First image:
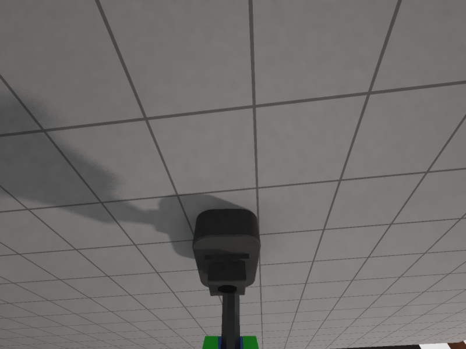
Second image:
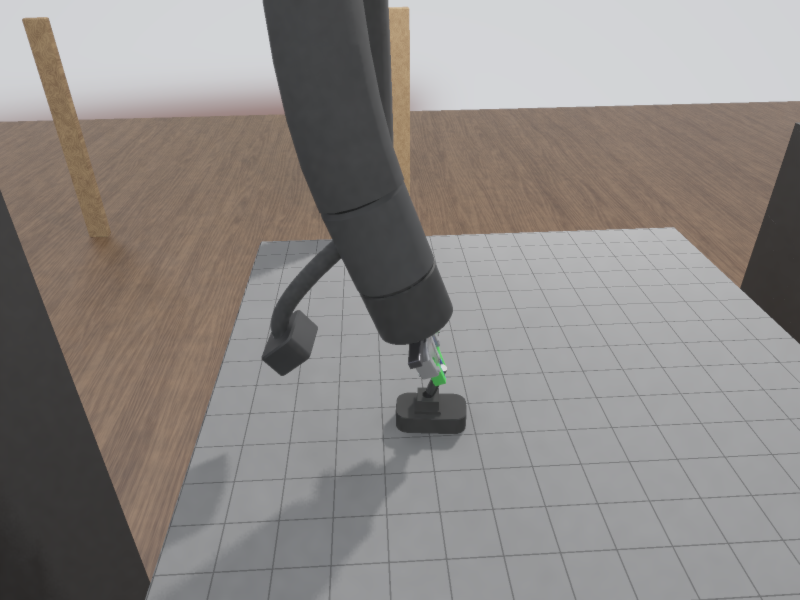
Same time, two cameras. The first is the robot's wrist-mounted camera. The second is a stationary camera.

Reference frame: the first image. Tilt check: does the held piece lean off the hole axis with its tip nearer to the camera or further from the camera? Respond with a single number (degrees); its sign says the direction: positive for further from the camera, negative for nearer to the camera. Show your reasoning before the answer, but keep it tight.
Tip at (231, 293)
10 mm back along its center line: (230, 319)
If it were straight, that would be at (231, 318)
The difference has a component of 2.2 px further from the camera
At about 0.67 px/mm, that's 2.2 / 0.67 = 3.3 mm
Its tail end leans asin(3.3 / 10) = 19° that way, so its tip points nearer to the camera
So: -19

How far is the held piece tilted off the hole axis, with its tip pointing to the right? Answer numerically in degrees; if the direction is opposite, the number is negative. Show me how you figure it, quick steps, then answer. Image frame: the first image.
Tip at (231, 293)
10 mm back along its center line: (230, 319)
If it were straight, that would be at (231, 318)
The difference has a component of 0.5 px to the left
At about 2.22 px/mm, that's 0.5 / 2.22 = 0.2 mm
Its tail end leans asin(0.2 / 10) = 1° that way, so its tip points to the right
So: 1

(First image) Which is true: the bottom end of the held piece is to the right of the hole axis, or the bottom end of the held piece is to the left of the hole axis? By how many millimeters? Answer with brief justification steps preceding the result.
Tip at (231, 293), hole at (227, 288)
Gap along the axis ≈ 1.5 mm
Pushed straight in, it lands at (231, 290)
Its miss has a component of 3.7 px to the right
Scale that way ≈ 2.05 px/mm
Offset = 3.7 / 2.05 = 1.8 mm
So: Right, 1.8 mm

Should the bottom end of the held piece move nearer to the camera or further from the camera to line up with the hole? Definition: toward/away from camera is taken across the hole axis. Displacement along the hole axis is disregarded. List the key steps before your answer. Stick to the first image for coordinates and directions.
The first image: tip at (231, 293), hole at (227, 288)
The second image: tip at (430, 391), hole at (428, 394)
Let g be the gap along the axis, d the offset away from the first image's camera, and s the offset to the right in the first image
s ≈ 1.8 mm
In the first image it looks 2.1 mm out along the axis: 0.94 g + 0.35 d = 2.1
In the second image it looks 1.9 mm across the axis (right is positive): 1.0 d + 0.01 s = 1.9
Solving: g = 1.5 mm, d = 1.9 mm
So: Nearer

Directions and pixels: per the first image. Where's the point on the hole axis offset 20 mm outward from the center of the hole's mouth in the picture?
(227, 342)

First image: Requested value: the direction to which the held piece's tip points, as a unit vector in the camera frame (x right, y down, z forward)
[0.00, -0.85, 0.52]

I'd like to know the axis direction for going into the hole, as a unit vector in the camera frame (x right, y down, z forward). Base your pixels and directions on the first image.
[-0.02, -0.64, 0.77]

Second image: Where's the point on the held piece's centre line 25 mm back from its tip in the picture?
(441, 369)

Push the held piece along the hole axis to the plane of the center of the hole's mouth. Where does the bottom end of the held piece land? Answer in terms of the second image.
(430, 393)

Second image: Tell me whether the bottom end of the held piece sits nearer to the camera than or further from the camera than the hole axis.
Further

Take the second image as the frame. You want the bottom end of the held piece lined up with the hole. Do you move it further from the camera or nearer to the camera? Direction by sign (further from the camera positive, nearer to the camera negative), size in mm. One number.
-1.8
